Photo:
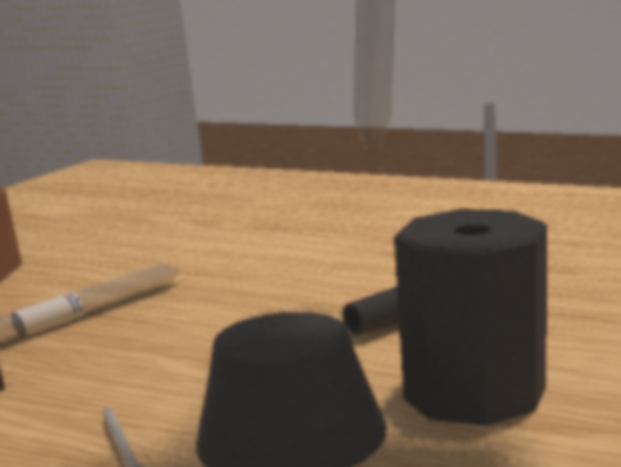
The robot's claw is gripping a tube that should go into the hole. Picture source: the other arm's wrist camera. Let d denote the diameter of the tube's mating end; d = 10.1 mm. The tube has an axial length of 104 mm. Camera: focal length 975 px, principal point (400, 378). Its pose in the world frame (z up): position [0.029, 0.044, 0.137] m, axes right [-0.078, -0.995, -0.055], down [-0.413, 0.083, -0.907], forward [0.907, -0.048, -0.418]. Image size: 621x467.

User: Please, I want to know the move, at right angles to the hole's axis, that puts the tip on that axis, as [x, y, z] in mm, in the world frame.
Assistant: [8.2, -28.6, 0.0]

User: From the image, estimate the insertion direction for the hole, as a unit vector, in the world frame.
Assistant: [0.00, 0.00, -1.00]

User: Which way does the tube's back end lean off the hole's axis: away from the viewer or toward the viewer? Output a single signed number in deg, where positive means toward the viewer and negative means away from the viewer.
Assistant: -1

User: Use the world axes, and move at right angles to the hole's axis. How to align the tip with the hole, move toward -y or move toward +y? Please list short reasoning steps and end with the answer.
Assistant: Move to the right ≈ 27.8 mm, along [-0.09, -1.00, 0.00]
Move away from the viewer ≈ 10.7 mm, along [1.00, -0.09, 0.00]
y: 27.8 × -1.0 + 10.7 × -0.09 = -28.8 mm
Answer: -y

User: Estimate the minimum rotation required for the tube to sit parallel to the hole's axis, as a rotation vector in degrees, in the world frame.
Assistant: [-5, -1, 0]

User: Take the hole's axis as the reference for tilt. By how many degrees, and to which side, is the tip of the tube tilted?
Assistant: 5° to the left

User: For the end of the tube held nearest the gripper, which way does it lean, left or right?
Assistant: right

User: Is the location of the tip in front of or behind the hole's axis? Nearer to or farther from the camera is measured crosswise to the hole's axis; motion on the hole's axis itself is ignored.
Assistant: In front

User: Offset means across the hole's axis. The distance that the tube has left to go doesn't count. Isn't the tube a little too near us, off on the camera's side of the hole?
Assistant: Yes
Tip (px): (371, 152)
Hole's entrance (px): (472, 229)
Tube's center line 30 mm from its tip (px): (374, 37)
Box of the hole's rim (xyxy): [453, 224, 491, 235]
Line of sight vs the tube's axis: 79°
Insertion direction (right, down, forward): [0.06, 0.91, 0.42]
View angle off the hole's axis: 74°
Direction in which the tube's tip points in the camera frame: [-0.04, 0.92, 0.40]
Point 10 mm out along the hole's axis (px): (471, 196)

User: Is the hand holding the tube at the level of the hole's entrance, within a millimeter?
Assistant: No
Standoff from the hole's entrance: 26.7 mm
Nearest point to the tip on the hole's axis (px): (470, 139)
